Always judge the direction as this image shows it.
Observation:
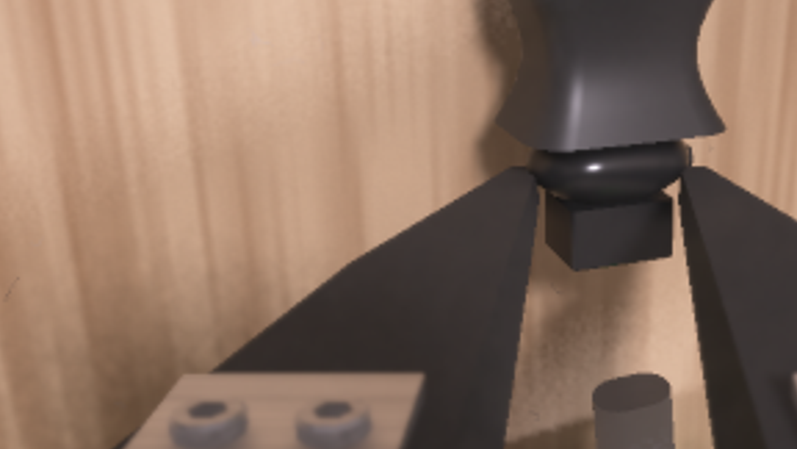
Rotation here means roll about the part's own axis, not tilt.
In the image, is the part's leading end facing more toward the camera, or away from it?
Away
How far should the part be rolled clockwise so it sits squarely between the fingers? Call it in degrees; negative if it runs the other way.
+22
